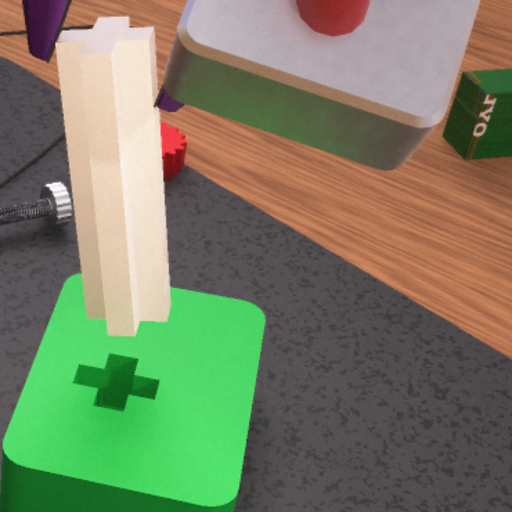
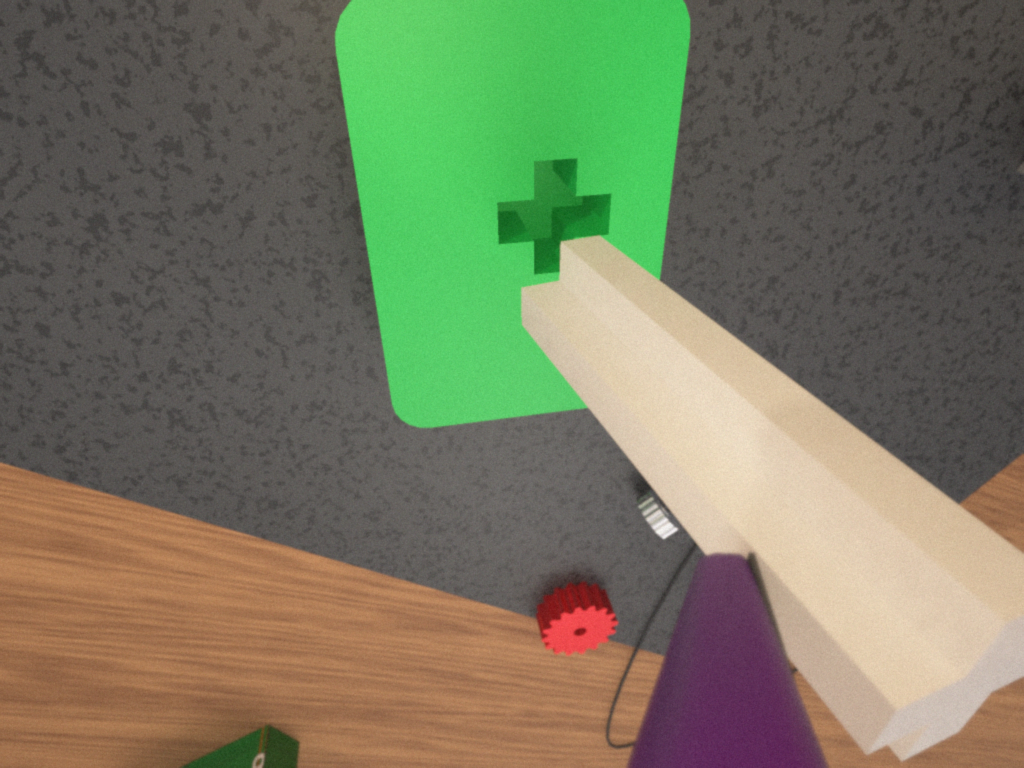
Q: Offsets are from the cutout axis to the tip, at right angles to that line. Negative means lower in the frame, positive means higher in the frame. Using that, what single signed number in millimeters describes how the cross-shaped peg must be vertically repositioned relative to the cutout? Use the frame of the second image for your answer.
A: +10 mm

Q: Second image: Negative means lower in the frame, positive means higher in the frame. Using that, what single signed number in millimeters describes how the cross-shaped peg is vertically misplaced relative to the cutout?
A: -10 mm

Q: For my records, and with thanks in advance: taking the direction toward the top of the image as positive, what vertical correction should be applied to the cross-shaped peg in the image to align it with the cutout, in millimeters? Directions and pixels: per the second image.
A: +10 mm

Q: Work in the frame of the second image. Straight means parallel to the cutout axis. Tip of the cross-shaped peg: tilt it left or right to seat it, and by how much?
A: Right by 10.5°

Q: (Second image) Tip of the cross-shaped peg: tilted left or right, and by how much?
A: Left by 10.5°

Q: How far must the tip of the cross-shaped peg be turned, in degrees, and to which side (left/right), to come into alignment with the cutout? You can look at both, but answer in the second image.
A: 10.5 degrees, right
